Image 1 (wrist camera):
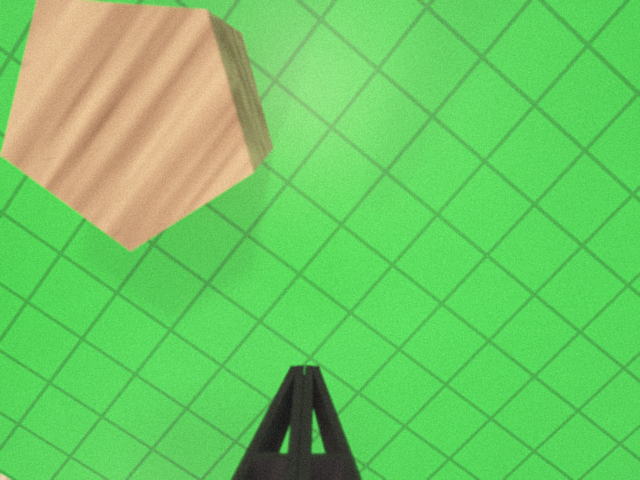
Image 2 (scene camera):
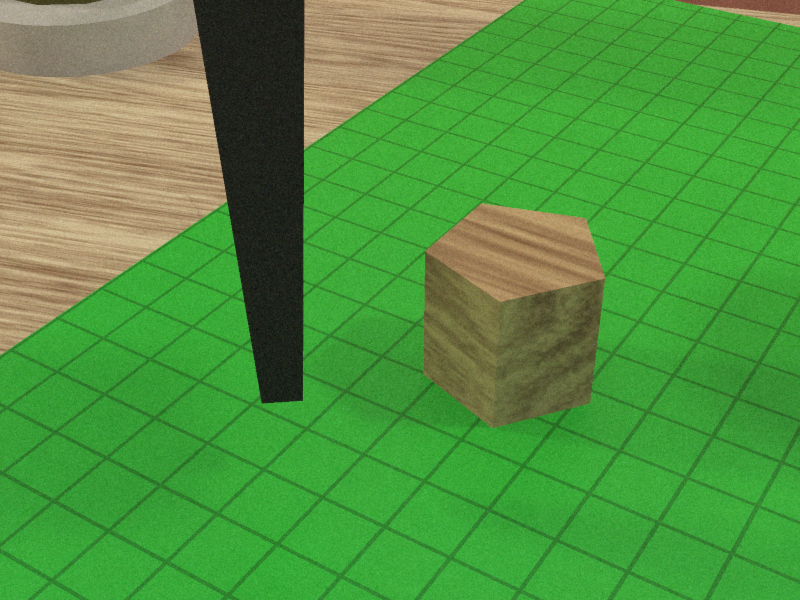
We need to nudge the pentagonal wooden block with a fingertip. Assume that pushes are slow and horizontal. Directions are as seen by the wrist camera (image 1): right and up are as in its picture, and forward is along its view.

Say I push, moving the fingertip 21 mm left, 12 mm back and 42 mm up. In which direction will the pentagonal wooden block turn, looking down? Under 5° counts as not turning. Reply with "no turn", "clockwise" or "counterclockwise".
no turn
